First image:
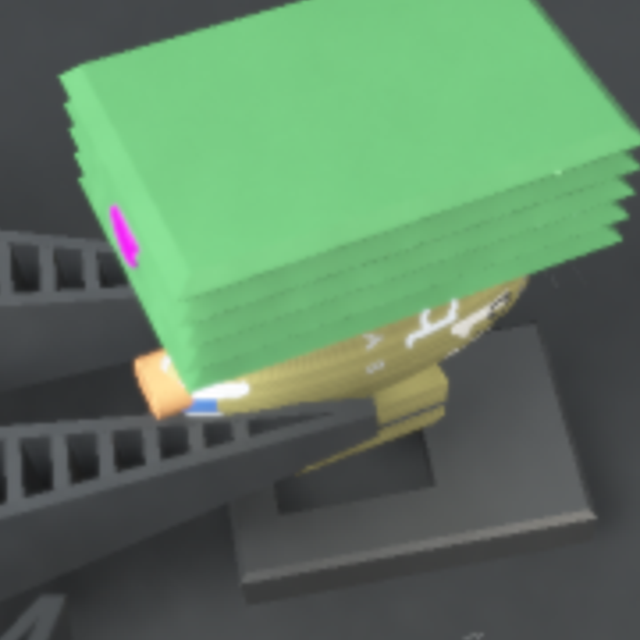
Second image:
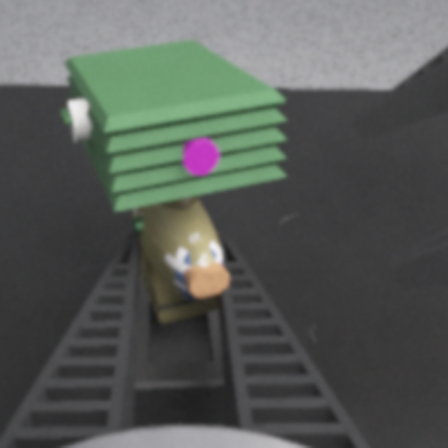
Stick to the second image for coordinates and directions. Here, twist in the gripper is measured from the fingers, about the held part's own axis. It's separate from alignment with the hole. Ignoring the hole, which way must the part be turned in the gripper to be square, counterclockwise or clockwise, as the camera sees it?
It must be turned clockwise in the gripper.
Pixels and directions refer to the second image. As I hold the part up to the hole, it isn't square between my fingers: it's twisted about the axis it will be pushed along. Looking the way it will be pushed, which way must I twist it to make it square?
Clockwise
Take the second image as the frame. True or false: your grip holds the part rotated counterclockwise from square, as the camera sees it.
True
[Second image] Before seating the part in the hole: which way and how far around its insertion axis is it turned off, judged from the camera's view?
counterclockwise 15°
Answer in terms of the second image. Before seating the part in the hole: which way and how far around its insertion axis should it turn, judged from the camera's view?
clockwise 15°
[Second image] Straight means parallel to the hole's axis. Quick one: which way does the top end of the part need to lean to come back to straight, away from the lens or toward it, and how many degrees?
Toward the lens, 5°
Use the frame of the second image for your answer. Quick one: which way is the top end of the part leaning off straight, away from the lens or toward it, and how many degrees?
Away from the lens, 5°
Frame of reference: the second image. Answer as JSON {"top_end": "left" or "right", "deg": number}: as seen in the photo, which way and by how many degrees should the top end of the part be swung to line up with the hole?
{"top_end": "right", "deg": 4}
